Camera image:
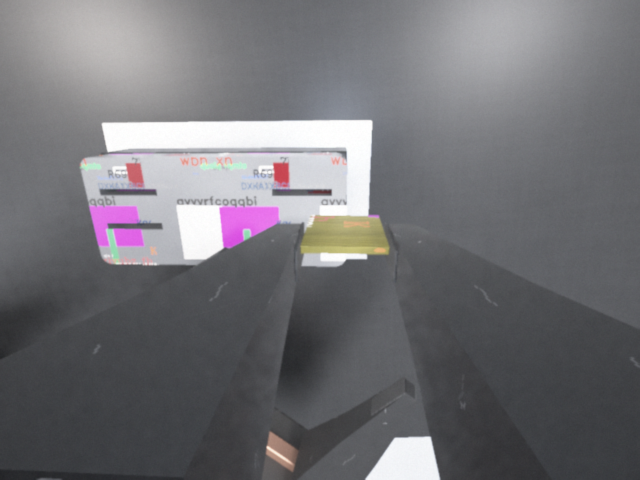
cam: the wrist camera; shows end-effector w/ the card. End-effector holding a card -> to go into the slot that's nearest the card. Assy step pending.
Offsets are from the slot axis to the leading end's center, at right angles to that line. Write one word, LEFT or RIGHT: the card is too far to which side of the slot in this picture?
RIGHT
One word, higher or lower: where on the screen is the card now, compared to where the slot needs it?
lower
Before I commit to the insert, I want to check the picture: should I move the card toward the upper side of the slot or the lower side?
Move it toward the upper side in the picture.
